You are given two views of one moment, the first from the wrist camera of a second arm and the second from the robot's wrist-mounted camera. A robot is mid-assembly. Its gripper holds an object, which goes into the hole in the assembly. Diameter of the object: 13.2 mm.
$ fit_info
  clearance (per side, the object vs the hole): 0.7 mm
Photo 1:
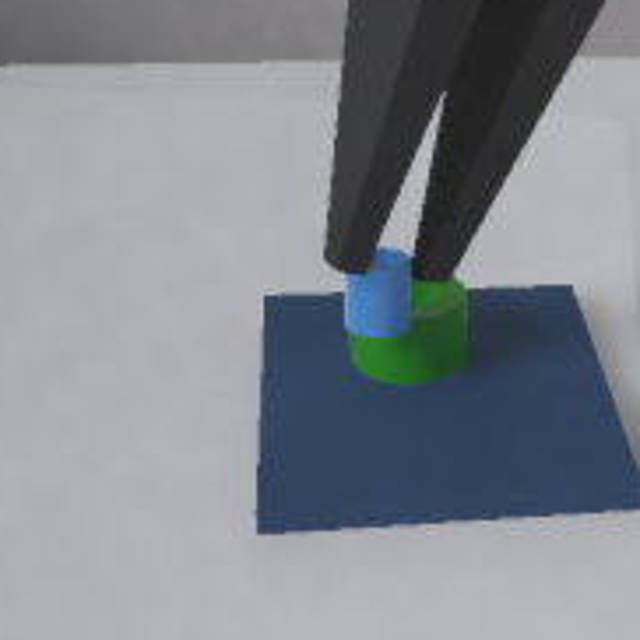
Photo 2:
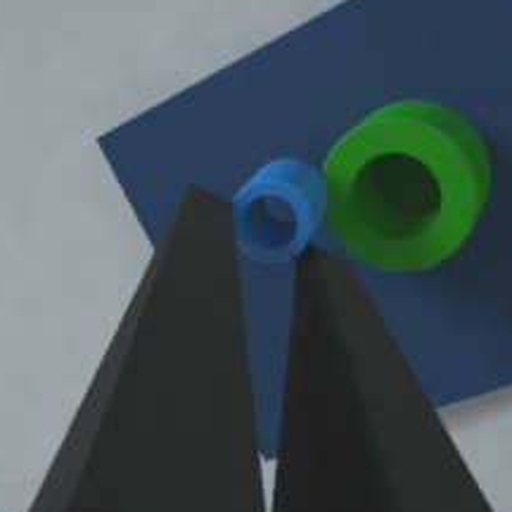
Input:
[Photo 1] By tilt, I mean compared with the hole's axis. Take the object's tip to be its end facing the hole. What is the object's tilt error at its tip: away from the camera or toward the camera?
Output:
The tip is off by 8° toward the camera.
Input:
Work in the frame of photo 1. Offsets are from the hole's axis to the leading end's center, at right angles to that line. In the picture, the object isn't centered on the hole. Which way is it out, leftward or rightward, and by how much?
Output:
Leftward, 6 mm
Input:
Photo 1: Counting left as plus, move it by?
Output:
-6 mm
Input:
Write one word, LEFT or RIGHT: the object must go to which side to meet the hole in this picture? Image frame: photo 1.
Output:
RIGHT
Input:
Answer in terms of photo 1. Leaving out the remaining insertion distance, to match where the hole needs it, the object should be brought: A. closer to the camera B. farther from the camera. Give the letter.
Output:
B
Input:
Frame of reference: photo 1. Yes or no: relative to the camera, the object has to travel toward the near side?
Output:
No
